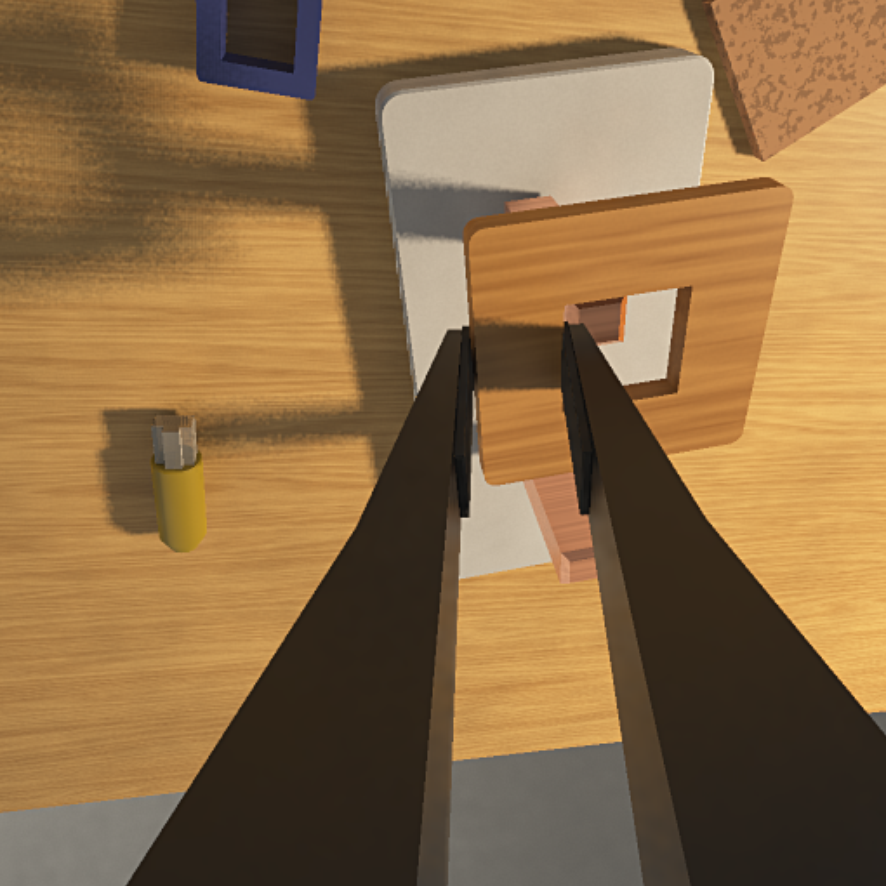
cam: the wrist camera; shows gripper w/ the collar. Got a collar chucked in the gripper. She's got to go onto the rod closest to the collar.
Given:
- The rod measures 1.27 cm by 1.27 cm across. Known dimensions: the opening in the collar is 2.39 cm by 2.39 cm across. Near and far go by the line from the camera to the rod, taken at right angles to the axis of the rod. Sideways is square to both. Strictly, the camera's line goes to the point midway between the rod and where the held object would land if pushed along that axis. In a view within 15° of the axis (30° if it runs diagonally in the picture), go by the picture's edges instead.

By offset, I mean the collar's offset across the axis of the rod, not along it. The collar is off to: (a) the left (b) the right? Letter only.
b
